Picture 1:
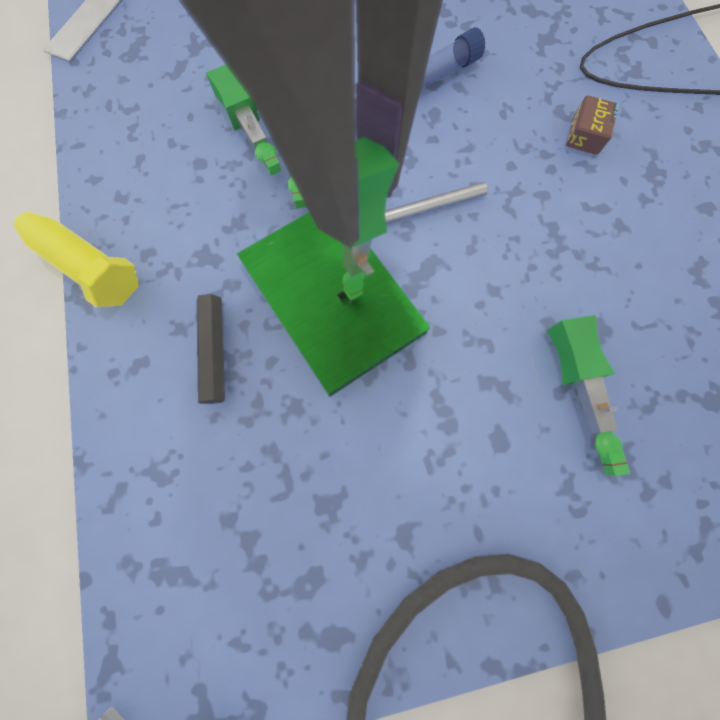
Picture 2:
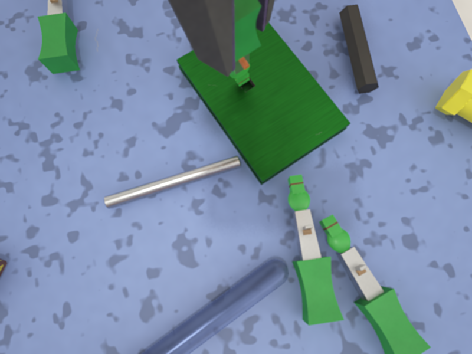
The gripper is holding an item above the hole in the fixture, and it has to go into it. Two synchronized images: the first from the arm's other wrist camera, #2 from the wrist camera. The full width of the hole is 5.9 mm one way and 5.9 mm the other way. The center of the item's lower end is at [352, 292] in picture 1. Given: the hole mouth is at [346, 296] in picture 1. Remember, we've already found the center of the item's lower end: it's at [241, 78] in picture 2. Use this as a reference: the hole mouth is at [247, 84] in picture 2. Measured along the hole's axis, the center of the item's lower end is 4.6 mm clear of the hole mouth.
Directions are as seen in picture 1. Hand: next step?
Swing the item's top 4.8 degrees to the left and 9.8 degrees toward the viewer, pivoting on its tip. Twist it 2.3 degrees anticlockwise, as seen from its top. Shift the item 2.8 mm to the left and 0.6 mm away from the viewer. Then guide it straight in.

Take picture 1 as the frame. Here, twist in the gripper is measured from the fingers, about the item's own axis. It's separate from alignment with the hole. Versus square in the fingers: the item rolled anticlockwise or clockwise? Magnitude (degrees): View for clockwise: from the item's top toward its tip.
clockwise, 24.8 degrees

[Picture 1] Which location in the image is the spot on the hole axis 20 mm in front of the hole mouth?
[344, 274]

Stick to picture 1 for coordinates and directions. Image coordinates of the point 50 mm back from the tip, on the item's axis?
[360, 194]

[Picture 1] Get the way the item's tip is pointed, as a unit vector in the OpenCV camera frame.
[-0.06, 0.41, 0.91]

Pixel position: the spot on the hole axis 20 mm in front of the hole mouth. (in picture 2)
[248, 60]

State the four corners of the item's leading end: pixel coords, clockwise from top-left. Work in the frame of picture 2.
[233, 76], [243, 70], [249, 80], [239, 86]

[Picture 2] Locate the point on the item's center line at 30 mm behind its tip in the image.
[236, 50]

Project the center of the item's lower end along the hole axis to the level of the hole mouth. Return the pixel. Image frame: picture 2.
[241, 83]

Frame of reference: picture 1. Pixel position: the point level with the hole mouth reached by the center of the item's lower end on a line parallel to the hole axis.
[353, 297]

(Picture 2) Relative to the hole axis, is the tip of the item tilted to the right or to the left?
right

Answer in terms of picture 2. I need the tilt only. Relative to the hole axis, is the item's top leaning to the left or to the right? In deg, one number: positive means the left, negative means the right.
3.6
